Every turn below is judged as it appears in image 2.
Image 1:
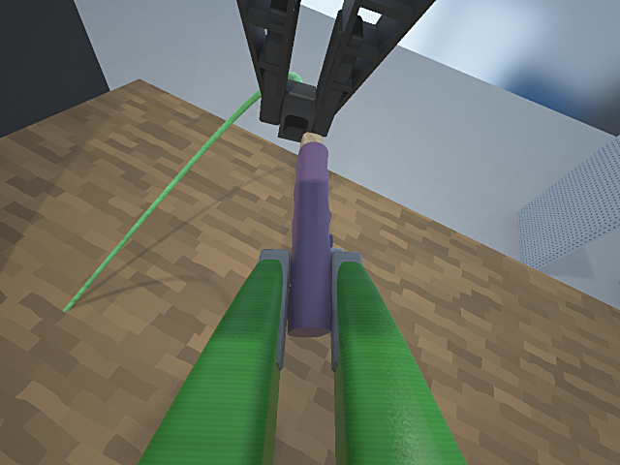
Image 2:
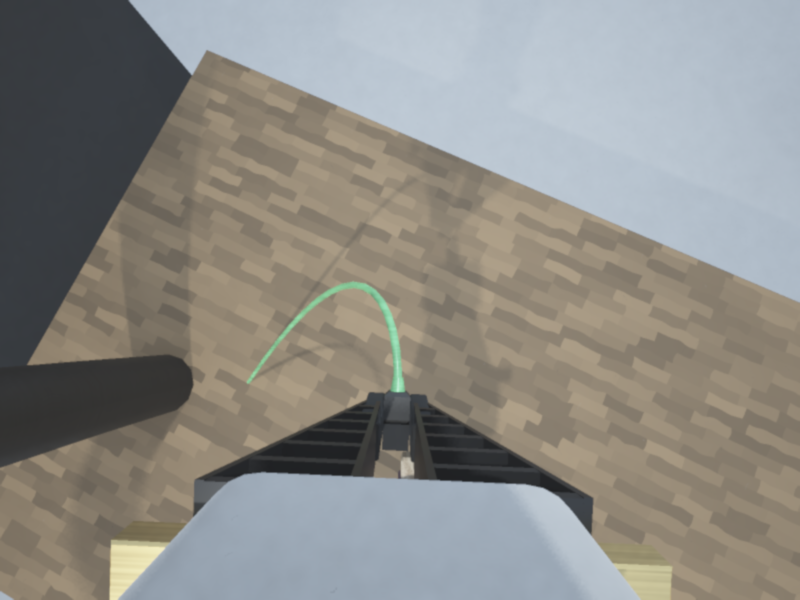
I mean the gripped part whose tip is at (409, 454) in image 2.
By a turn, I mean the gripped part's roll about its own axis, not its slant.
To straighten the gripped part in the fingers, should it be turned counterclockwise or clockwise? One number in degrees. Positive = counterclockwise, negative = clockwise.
-14

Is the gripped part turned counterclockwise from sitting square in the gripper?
Yes
